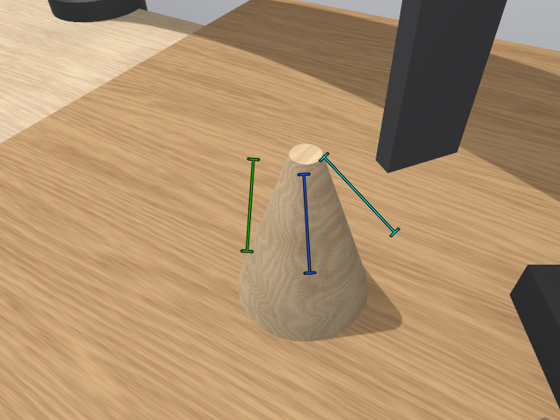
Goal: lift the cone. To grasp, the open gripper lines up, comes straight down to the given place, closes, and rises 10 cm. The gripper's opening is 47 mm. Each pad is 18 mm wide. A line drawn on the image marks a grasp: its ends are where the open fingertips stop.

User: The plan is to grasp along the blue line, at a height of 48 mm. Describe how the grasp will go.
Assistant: It's held firmly, and lifts cleanly.
